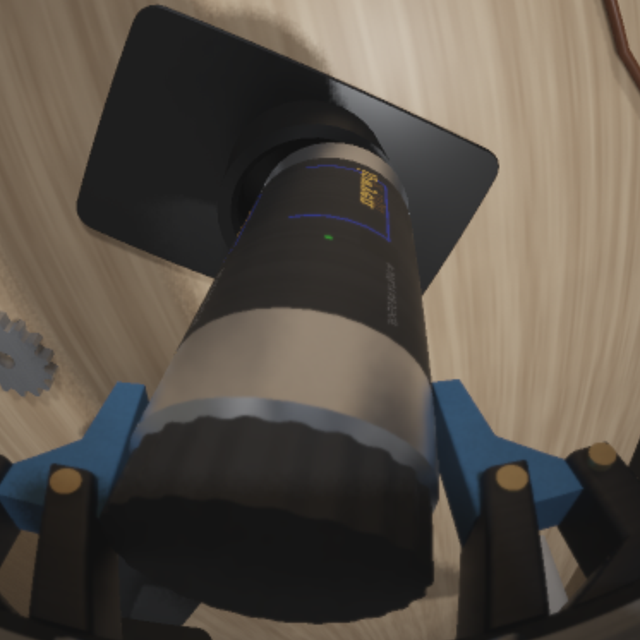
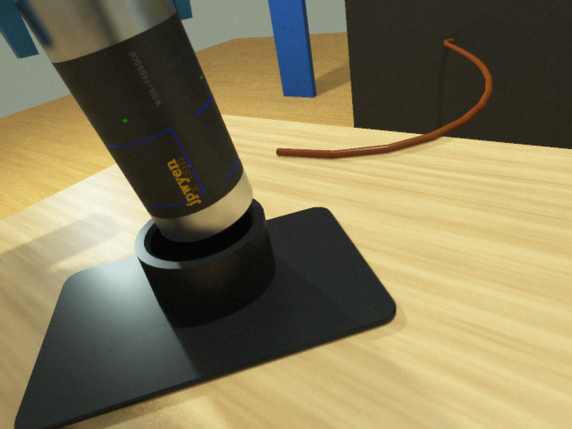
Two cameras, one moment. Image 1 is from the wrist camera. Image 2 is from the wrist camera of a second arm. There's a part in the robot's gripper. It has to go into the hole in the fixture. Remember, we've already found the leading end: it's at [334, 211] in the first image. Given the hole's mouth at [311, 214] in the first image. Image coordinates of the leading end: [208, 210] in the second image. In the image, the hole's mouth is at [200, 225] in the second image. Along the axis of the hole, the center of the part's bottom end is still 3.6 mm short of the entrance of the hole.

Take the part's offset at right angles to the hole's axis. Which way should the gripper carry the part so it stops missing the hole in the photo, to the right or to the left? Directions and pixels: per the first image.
It should carry it to the left.
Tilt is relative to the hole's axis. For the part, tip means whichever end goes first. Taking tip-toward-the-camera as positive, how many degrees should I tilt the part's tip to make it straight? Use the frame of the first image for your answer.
2 degrees
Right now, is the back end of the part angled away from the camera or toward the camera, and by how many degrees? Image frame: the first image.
Toward the camera, 2 degrees
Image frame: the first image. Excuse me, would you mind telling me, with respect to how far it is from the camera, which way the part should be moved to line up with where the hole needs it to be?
Farther from the camera
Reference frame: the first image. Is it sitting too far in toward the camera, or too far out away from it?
Too far in toward the camera
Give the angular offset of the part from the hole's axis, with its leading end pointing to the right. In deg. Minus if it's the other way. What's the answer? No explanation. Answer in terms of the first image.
+9
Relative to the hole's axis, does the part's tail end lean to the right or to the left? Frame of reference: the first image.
Left
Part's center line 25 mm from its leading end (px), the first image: [327, 251]
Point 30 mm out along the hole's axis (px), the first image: [316, 265]
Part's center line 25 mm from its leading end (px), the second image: [184, 166]
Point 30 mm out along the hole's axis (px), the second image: [180, 166]
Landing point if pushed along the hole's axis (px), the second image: [210, 216]
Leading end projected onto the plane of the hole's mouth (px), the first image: [333, 206]
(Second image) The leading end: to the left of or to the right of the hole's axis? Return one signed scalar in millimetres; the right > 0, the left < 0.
+6
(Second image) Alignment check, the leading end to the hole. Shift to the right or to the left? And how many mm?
6 mm left
